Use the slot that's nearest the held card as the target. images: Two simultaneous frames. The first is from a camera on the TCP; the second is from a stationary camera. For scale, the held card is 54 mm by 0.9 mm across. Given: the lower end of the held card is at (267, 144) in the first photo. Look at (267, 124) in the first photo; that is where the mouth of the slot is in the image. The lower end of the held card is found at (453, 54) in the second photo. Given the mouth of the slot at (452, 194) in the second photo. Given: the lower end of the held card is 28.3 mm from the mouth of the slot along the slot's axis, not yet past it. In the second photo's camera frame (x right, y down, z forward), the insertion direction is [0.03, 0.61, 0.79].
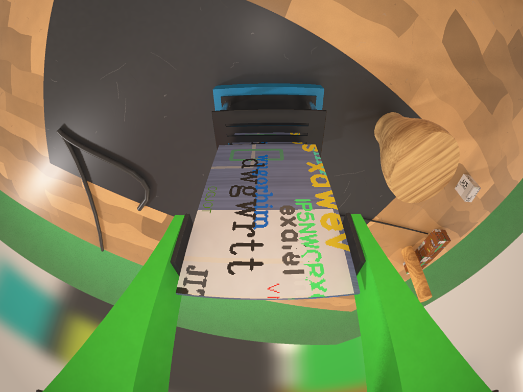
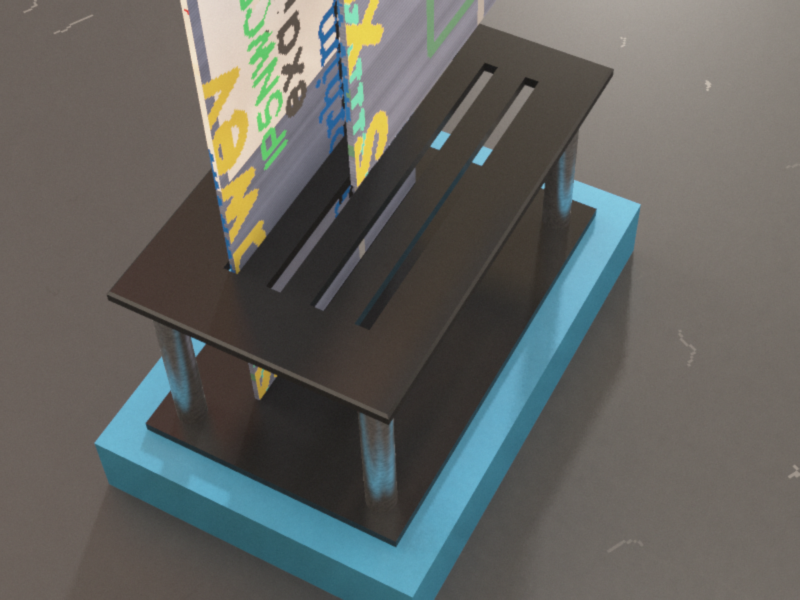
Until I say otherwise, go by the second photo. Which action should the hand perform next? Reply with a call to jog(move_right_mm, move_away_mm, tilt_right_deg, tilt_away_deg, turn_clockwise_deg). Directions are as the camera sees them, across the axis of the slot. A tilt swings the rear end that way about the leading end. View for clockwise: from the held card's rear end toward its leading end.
jog(0.0, 0.0, 0, 0, 0)
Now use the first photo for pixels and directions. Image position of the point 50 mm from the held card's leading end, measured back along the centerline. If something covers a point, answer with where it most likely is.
(267, 209)
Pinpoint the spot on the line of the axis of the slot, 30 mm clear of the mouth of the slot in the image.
(267, 146)
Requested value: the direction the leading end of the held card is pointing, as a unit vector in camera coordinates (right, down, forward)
[0.01, -0.65, 0.76]
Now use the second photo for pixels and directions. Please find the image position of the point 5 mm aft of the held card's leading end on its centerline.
(453, 25)
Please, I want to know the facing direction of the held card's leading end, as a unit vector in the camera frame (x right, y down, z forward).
[0.03, 0.62, 0.79]
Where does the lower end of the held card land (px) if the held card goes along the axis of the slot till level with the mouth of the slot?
(452, 194)
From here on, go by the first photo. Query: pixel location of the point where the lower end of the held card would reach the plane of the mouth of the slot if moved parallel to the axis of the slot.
(267, 124)
